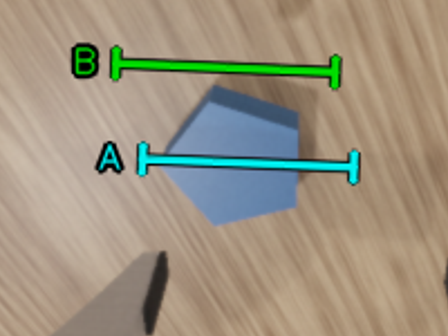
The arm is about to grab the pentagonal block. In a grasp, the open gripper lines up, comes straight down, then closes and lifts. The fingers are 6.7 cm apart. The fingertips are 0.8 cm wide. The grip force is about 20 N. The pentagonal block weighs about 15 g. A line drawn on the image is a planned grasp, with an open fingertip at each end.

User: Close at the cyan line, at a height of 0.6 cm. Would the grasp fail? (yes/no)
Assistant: no
